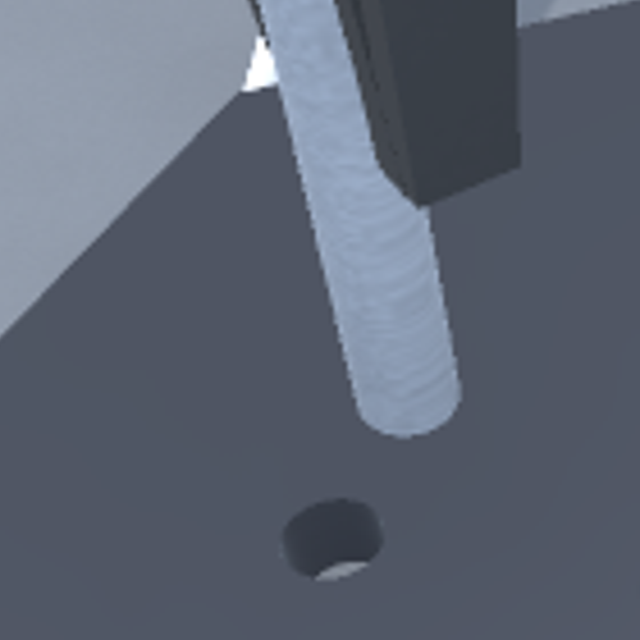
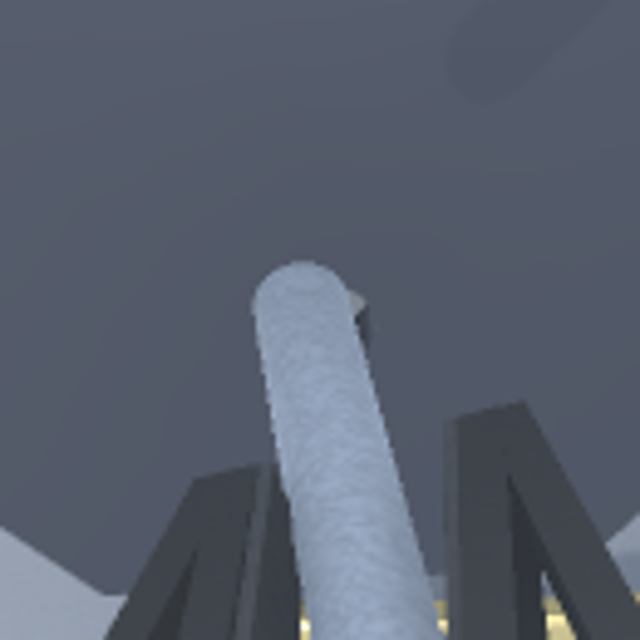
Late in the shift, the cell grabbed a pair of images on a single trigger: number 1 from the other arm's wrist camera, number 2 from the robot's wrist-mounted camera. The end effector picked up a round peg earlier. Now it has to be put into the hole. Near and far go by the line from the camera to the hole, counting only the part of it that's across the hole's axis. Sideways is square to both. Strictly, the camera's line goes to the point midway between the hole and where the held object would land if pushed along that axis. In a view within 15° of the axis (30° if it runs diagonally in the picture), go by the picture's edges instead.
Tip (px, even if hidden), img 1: (409, 400)
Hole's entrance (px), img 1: (332, 538)
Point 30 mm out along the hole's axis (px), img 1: (239, 221)
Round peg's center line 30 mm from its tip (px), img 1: (340, 78)
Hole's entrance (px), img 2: (329, 326)
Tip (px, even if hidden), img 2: (300, 301)
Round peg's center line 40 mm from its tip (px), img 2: (376, 634)
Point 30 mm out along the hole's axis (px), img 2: (342, 545)
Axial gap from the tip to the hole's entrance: 9.4 mm
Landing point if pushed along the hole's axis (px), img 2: (299, 245)
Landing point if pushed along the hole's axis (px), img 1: (430, 489)

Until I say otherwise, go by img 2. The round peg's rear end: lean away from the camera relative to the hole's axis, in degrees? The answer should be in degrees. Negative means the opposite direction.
-1

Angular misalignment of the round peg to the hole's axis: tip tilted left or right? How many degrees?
Left, 5°

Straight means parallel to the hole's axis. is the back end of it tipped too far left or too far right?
right

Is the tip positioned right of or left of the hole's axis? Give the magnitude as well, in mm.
Left, 2.2 mm

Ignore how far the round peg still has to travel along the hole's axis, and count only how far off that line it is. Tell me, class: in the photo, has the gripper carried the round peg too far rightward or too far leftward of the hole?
It has carried it too far leftward.

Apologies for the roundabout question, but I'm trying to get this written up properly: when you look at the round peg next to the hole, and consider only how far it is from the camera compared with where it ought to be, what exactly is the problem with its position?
It's too close to the camera
